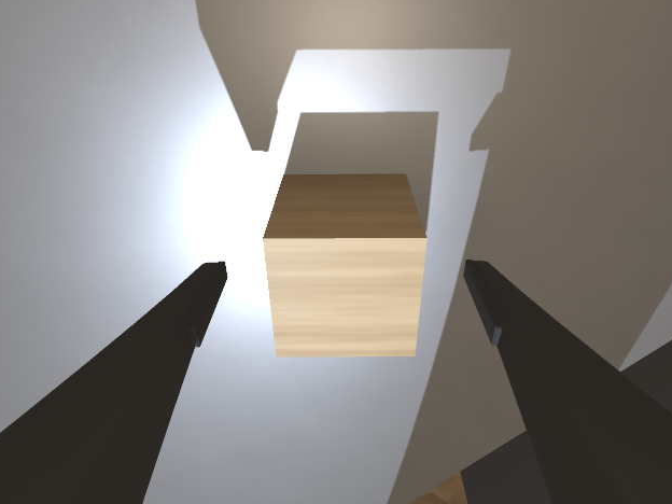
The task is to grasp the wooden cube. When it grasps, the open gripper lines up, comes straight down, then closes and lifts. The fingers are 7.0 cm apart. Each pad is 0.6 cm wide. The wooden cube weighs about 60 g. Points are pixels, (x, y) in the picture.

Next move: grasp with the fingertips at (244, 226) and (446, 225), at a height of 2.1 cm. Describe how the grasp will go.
It's held firmly, and lifts cleanly.
